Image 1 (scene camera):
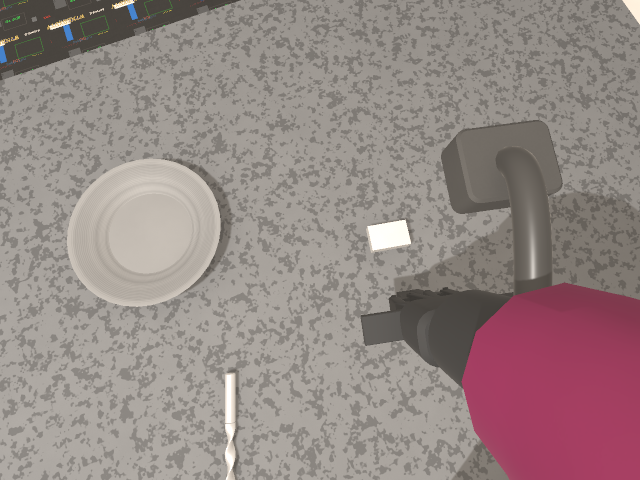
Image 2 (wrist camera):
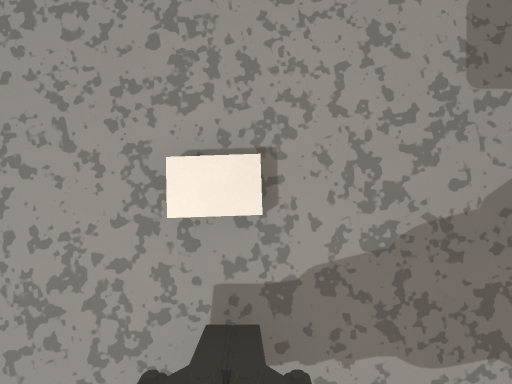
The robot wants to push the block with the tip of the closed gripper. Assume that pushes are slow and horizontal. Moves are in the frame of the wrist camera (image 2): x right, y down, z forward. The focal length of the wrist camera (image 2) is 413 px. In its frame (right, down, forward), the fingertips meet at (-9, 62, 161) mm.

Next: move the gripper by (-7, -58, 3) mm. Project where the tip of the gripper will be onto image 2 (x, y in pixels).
(216, 202)

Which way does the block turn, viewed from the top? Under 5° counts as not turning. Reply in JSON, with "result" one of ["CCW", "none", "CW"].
{"result": "none"}
